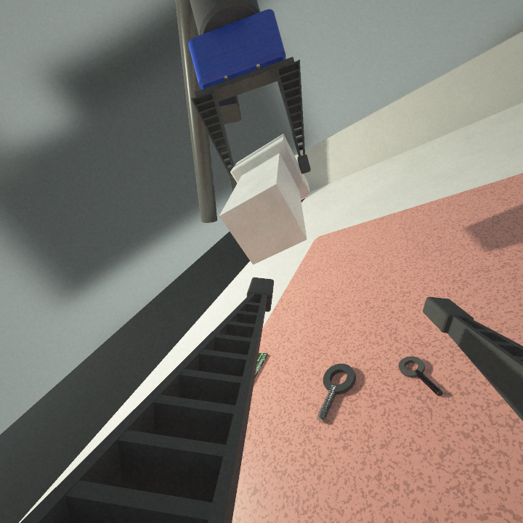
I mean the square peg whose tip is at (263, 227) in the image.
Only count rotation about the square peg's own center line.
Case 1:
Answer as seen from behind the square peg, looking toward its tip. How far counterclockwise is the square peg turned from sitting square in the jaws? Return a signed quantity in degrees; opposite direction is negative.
-14
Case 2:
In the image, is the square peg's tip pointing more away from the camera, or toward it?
Toward
